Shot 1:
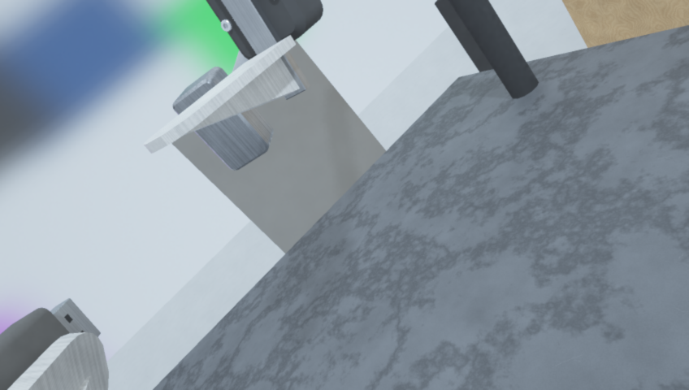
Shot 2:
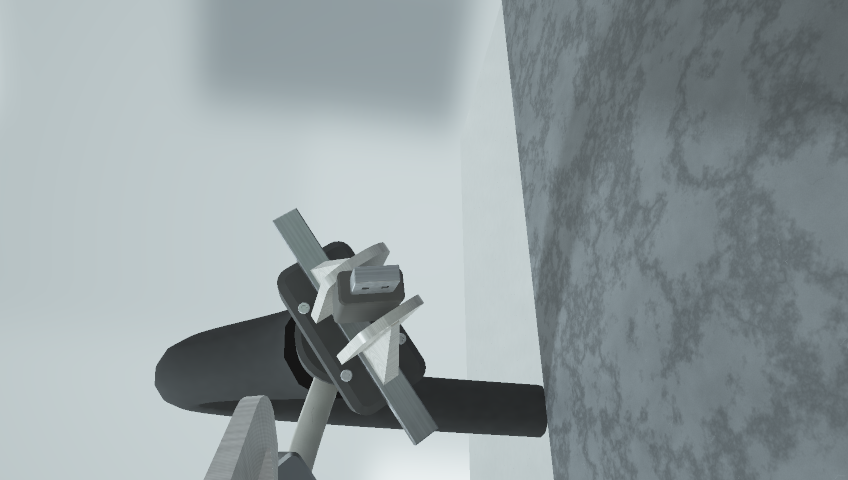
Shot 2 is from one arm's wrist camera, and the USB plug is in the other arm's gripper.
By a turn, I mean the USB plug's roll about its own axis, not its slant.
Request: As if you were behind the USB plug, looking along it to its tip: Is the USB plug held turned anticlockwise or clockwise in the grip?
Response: anticlockwise
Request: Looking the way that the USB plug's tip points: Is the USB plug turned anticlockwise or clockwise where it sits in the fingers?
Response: anticlockwise
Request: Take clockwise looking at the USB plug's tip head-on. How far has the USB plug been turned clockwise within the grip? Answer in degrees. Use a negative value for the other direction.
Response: 29
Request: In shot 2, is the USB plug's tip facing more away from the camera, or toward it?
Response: toward
